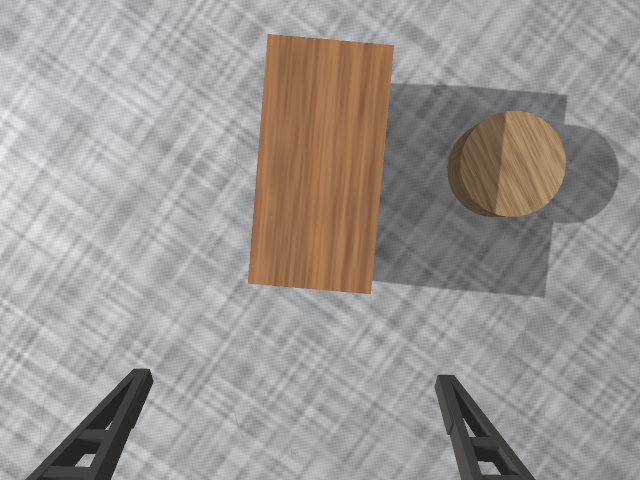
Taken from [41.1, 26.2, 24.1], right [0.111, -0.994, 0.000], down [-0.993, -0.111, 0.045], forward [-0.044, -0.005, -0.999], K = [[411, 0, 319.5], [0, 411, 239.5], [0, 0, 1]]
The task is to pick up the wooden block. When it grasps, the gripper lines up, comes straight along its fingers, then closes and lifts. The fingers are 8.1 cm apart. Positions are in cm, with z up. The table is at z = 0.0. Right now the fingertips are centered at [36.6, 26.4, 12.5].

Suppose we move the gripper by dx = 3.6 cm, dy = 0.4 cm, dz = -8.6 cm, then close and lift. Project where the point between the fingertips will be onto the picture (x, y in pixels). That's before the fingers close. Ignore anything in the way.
[305, 239]

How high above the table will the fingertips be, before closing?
3.9 cm

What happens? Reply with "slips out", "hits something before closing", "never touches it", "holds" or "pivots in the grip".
holds

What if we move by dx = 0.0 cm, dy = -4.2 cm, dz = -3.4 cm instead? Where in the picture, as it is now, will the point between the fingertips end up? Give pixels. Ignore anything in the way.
[413, 355]

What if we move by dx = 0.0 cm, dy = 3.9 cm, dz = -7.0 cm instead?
[218, 310]

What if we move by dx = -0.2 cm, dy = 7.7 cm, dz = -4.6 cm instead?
[107, 316]

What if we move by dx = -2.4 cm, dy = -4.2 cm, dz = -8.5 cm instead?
[383, 368]

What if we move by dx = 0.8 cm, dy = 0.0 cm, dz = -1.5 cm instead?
[299, 334]

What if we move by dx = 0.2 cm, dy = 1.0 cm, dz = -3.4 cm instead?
[272, 335]

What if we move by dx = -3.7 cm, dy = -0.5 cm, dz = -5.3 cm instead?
[303, 417]
